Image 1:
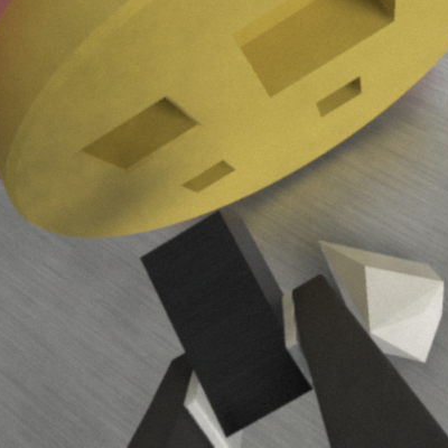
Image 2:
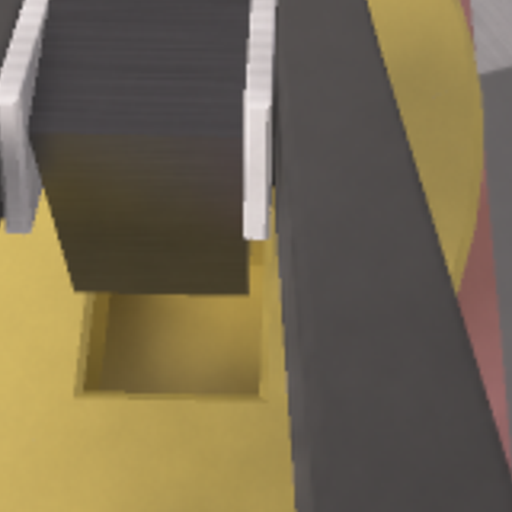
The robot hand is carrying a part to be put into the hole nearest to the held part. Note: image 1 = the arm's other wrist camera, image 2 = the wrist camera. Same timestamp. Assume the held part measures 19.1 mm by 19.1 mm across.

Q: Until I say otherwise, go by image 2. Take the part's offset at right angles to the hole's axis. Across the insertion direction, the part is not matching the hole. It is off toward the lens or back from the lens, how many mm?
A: Back from the lens, 1.1 mm.
